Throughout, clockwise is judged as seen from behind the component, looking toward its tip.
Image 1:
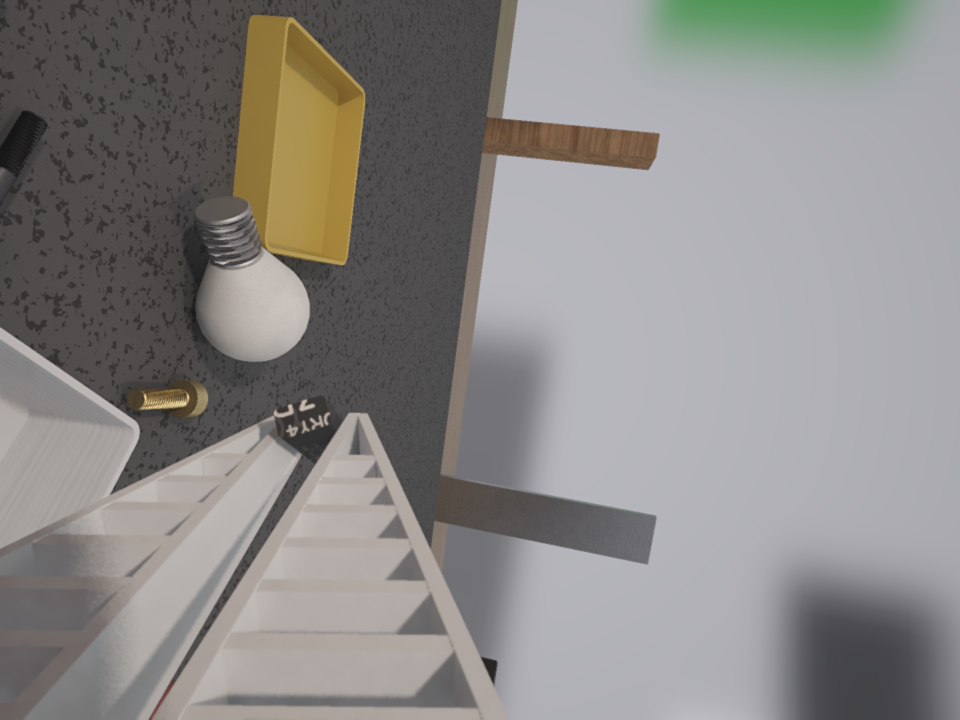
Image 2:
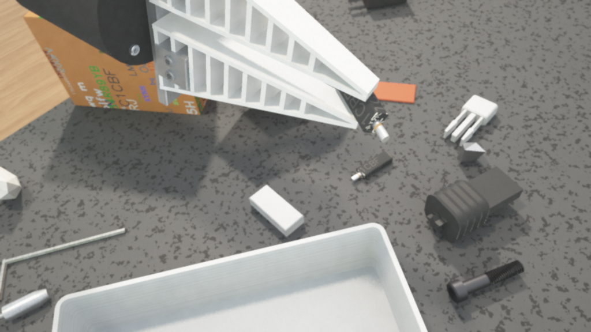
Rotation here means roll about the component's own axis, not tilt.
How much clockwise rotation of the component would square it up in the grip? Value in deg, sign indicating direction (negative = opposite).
20
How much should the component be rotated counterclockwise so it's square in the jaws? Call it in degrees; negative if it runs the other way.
-20
